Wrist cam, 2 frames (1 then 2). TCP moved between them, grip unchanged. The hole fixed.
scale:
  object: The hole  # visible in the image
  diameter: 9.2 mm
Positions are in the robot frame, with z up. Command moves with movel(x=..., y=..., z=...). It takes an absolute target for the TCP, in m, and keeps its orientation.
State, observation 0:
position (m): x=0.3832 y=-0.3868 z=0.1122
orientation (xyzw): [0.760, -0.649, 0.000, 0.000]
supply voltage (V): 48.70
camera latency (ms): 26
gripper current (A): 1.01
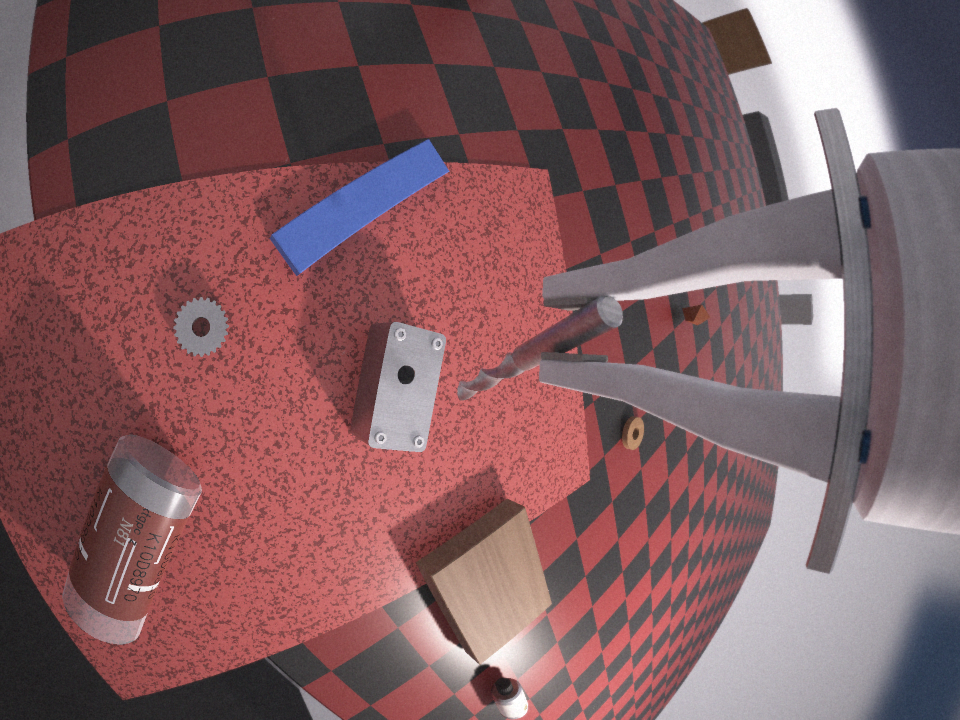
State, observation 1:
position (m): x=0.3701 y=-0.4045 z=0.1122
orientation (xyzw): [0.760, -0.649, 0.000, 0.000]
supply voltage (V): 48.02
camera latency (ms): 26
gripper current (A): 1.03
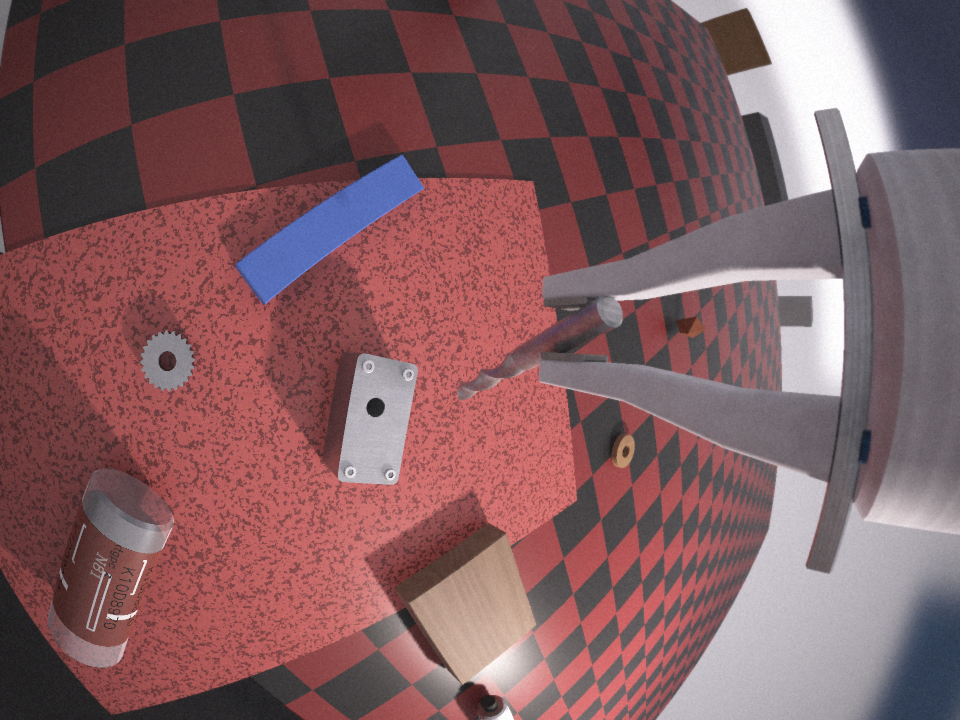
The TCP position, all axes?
x=0.3701 y=-0.4045 z=0.1122
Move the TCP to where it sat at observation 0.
movel(x=0.3832, y=-0.3868, z=0.1122)
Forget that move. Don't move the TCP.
movel(x=0.3701, y=-0.4045, z=0.1122)
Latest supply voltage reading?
48.02 V
